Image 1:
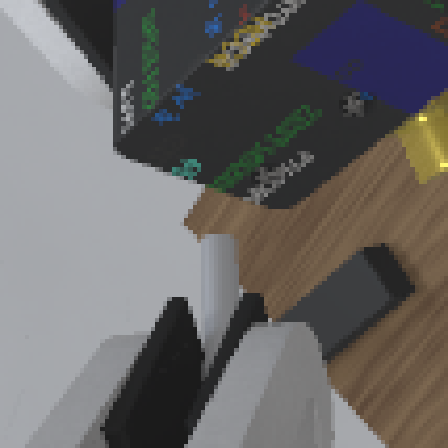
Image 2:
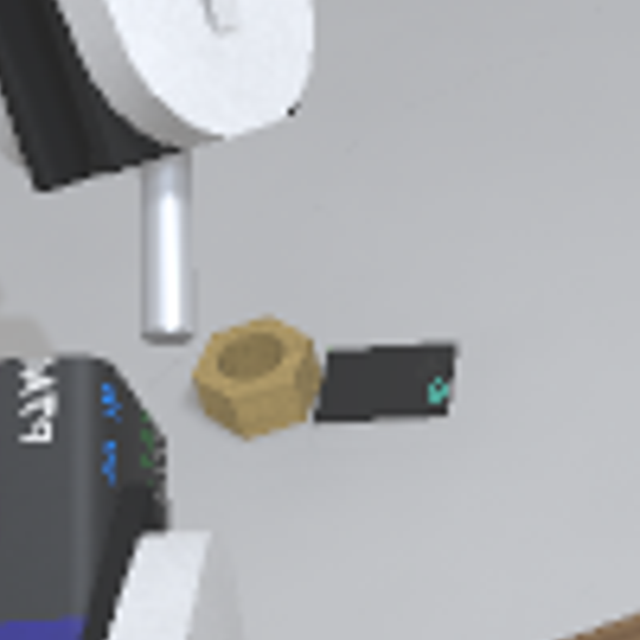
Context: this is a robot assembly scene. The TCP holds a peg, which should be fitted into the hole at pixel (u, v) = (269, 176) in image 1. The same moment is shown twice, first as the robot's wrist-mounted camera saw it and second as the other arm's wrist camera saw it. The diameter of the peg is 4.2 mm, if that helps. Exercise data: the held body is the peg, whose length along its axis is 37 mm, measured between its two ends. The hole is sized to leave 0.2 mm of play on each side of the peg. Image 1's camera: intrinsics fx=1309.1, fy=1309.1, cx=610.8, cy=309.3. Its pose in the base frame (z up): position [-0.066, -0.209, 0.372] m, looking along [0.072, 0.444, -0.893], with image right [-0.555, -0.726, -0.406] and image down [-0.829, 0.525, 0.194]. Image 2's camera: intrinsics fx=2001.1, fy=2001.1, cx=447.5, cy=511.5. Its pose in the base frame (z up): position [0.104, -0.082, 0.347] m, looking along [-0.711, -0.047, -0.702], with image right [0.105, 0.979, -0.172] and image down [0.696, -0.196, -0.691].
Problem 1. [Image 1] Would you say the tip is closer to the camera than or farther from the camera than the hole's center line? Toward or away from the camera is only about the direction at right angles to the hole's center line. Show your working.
Image 1: tip at [218, 242], hole at [269, 176]
Image 2: tip at [167, 337], hole at [82, 428]
Let g be the gap along the axis, d the offset away from image 1's camera, and s the offset to the right in image 1
s ≈ -6.3 mm
In image 1 it looks 7.8 mm out along the axis: 0.82 g + 0.57 d + 0.01 s = 7.8
In image 2 it looks 6.7 mm across the axis (right is positive): 0.93 d - 0.38 s = 6.7
Solving: g = 6.4 mm, d = 4.6 mm
Answer: Farther
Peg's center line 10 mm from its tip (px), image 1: [221, 315]
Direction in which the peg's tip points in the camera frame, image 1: [-0.17, -0.87, 0.46]
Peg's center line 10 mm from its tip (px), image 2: [166, 220]
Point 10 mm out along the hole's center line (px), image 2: [81, 310]
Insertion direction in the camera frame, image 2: [0.05, 0.97, -0.24]
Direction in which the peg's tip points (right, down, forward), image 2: [0.05, 0.97, -0.24]
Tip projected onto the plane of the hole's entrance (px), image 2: [168, 413]
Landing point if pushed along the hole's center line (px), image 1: [216, 199]

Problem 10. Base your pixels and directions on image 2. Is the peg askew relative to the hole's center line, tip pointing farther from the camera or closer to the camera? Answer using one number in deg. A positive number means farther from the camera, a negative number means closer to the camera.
0
